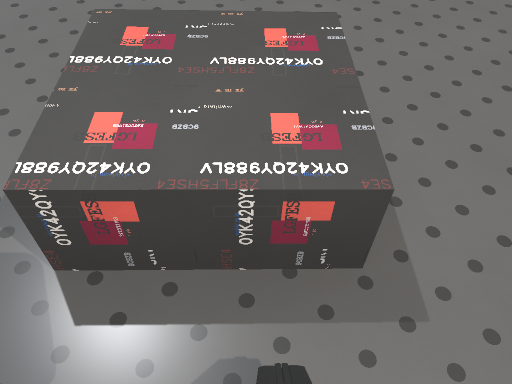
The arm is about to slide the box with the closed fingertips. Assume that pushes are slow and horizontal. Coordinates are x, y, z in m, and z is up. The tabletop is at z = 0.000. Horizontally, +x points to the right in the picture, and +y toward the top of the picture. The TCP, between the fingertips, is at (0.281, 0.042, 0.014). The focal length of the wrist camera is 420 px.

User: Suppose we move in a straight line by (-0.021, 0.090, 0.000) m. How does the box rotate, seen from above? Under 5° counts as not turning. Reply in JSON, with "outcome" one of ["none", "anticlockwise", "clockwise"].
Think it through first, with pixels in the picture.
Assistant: The push goes from (280, 376) to (219, 143).
In the picture, it goes mostly up.
The center of mass is at (213, 124). Projected to the push's height, it's at (214, 138).
The push's line passes through the center of mass.
Pushing up, through the center of mass, slides it with almost no turn.
Answer: {"outcome": "none"}
